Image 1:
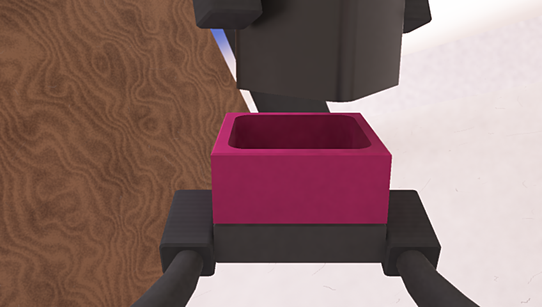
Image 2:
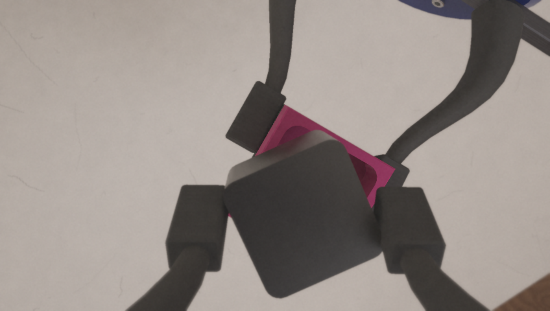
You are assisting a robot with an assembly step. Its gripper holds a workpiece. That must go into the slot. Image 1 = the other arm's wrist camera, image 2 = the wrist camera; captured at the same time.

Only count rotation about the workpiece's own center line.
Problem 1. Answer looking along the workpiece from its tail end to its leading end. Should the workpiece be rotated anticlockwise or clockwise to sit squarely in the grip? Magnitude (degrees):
Clockwise, 24 degrees
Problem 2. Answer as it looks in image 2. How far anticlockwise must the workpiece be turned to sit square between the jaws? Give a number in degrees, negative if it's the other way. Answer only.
-24
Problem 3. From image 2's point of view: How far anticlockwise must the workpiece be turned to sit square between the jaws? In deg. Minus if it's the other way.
-24
